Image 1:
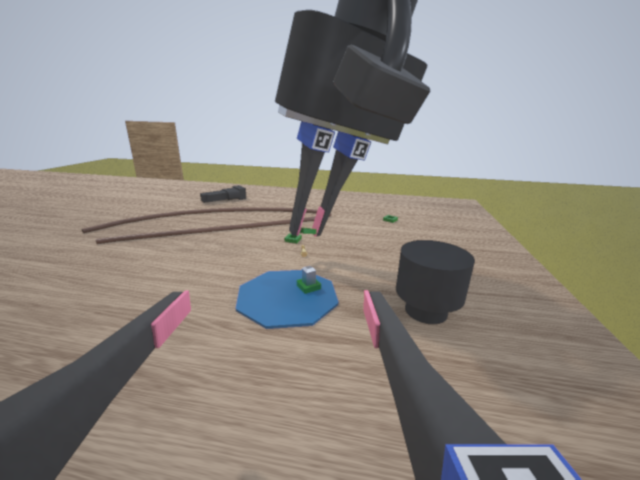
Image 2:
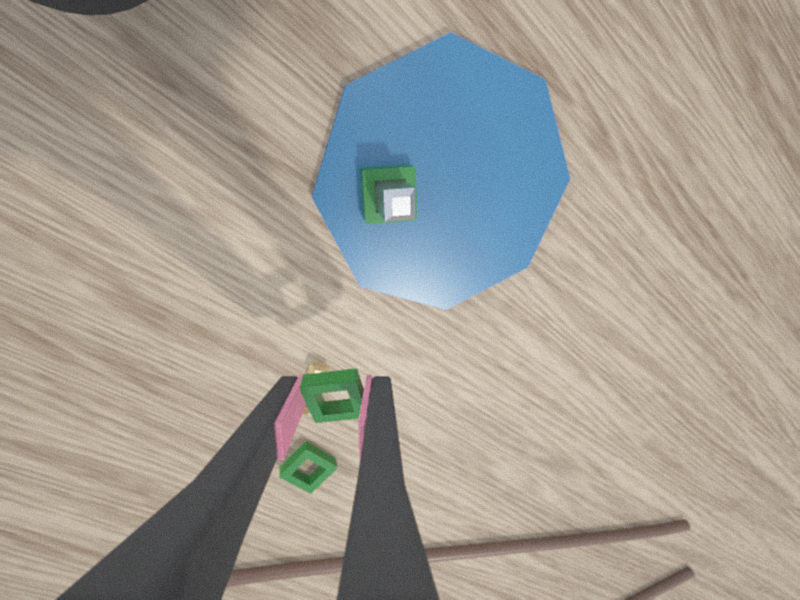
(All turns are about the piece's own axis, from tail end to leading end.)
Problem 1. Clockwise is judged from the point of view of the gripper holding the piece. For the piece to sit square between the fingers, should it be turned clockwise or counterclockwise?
clockwise
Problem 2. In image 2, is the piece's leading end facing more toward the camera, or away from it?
away
